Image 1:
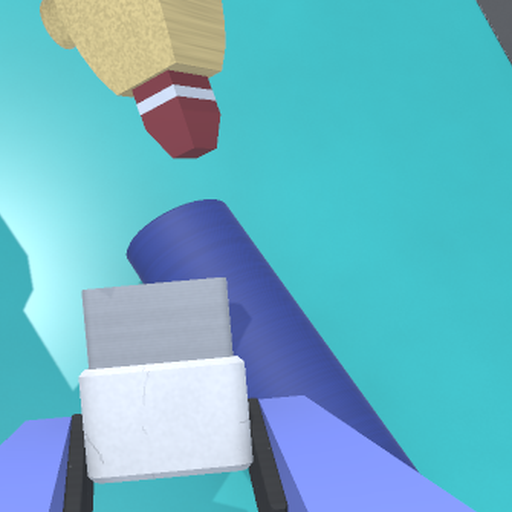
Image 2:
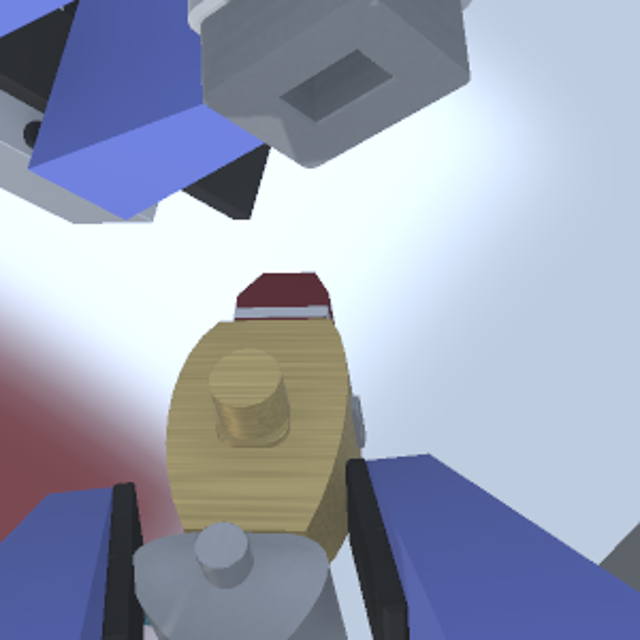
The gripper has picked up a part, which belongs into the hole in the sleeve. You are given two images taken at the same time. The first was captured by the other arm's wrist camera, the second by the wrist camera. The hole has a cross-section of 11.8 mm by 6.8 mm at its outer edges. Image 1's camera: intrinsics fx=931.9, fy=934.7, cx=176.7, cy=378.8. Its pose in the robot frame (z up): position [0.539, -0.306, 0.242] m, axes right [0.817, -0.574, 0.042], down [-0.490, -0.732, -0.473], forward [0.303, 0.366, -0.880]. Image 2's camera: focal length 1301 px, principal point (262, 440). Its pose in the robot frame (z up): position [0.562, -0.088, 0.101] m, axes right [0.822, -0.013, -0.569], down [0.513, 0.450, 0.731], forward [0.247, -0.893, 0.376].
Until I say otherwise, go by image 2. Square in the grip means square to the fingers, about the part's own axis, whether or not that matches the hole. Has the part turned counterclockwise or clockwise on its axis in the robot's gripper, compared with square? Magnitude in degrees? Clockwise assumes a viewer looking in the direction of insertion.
Counterclockwise, 7°
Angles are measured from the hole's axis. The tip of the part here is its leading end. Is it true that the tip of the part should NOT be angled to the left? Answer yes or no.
no
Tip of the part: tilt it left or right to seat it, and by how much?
Left by 8°
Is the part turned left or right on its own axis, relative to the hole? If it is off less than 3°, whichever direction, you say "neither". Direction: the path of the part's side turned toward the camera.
Right
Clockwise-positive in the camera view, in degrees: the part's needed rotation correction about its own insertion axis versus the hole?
-32°
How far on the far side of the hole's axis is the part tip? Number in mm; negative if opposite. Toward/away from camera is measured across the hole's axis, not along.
15
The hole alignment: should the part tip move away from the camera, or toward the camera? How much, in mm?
Toward, 15 mm
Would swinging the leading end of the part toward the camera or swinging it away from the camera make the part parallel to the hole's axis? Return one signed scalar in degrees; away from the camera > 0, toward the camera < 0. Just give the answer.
-12
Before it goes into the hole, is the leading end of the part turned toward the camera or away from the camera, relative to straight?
away
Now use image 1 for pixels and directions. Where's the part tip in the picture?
(195, 153)
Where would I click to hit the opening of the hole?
(154, 289)
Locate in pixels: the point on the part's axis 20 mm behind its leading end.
(146, 13)
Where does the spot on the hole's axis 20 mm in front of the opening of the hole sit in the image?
(142, 156)
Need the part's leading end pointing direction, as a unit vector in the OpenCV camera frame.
[0.33, 0.94, 0.03]
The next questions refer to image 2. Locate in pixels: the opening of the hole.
(335, 89)
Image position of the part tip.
(290, 282)
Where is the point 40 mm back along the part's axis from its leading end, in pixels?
(249, 569)
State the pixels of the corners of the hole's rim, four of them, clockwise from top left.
(278, 99), (357, 51), (393, 79), (316, 124)
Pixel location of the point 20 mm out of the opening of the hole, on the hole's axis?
(347, 236)
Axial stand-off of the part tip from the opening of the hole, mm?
17 mm
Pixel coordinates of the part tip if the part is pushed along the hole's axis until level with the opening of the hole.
(284, 167)
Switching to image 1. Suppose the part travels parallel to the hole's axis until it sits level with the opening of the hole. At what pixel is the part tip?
(206, 277)
